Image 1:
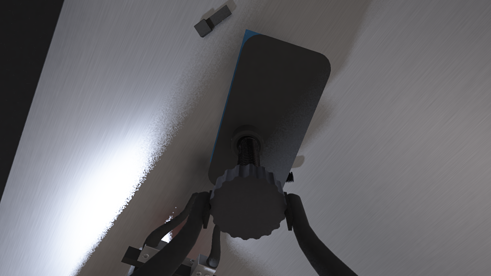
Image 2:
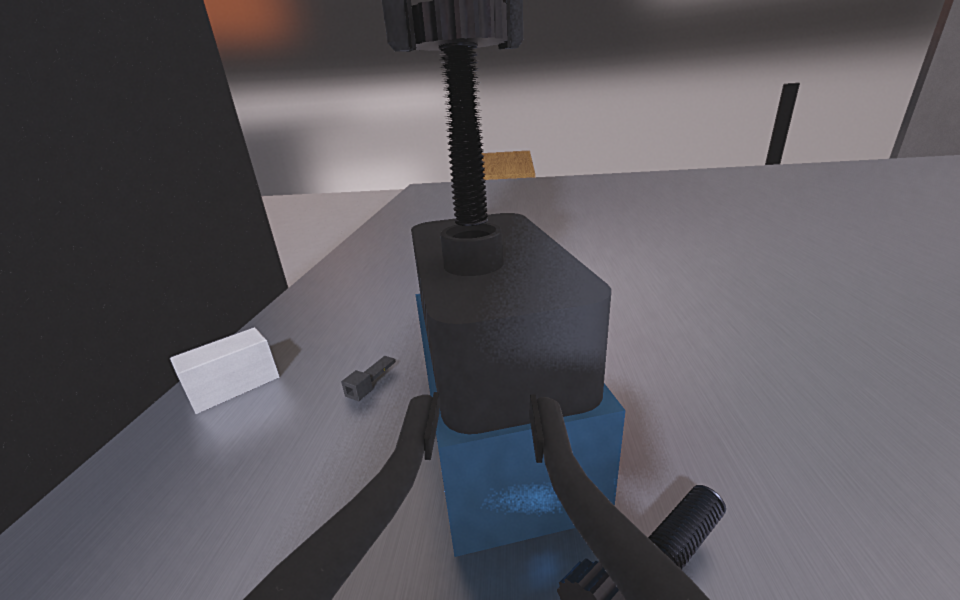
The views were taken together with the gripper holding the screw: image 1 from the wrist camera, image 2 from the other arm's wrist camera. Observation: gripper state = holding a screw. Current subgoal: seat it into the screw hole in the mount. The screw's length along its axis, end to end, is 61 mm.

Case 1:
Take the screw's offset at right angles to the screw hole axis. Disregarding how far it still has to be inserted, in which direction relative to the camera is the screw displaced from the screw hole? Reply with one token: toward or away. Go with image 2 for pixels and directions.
away
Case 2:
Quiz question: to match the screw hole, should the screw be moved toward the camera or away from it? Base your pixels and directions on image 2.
Toward it
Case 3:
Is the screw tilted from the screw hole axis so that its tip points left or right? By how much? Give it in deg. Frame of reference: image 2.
0°
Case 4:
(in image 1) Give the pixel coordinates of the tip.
[248, 146]
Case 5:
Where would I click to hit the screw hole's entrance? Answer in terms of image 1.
[247, 146]
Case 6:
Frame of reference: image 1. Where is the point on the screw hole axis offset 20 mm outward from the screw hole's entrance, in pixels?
[246, 161]
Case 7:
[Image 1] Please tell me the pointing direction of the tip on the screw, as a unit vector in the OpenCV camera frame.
[0.02, -0.35, 0.94]
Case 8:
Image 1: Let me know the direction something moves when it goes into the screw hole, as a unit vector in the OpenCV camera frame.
[0.02, -0.35, 0.94]
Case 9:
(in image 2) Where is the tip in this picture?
[471, 221]
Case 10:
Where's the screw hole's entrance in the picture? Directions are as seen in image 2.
[471, 230]
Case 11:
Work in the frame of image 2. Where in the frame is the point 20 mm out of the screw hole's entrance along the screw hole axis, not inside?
[466, 170]
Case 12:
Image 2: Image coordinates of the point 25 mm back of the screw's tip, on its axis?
[465, 145]
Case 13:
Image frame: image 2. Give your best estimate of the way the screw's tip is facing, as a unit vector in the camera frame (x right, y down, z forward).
[0.07, 0.90, 0.44]
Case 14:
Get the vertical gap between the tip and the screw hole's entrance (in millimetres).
3
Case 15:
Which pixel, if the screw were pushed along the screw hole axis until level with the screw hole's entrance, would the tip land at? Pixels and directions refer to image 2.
[471, 228]
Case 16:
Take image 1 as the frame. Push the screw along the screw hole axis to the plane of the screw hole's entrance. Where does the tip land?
[248, 144]
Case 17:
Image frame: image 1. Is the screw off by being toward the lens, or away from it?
Toward the lens, 2 mm.
